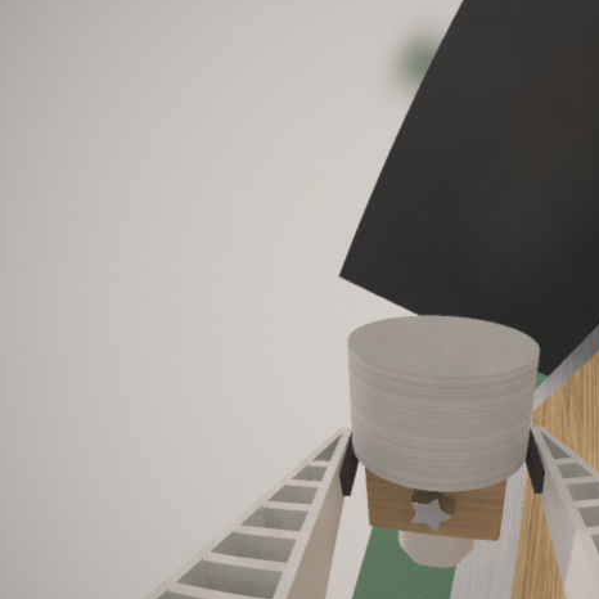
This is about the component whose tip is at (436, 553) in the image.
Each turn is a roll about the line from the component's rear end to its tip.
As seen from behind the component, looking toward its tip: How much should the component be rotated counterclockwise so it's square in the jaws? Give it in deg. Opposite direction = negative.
8

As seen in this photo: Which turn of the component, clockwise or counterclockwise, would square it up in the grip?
counterclockwise
